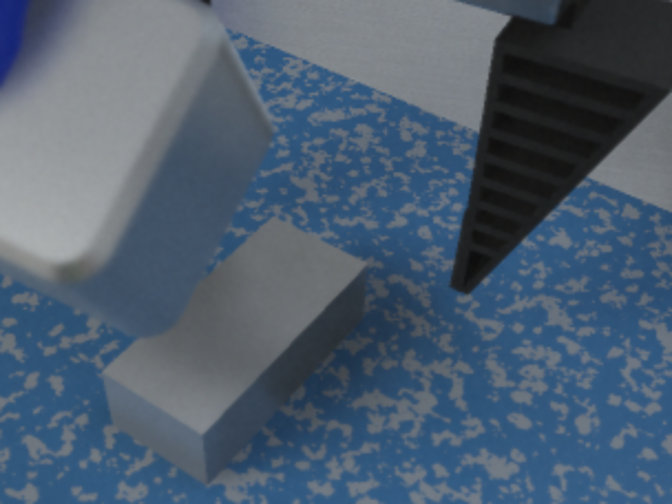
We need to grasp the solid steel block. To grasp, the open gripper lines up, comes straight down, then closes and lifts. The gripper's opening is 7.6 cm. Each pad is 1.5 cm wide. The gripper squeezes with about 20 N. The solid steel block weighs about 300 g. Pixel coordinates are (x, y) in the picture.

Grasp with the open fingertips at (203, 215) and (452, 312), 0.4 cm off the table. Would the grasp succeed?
No
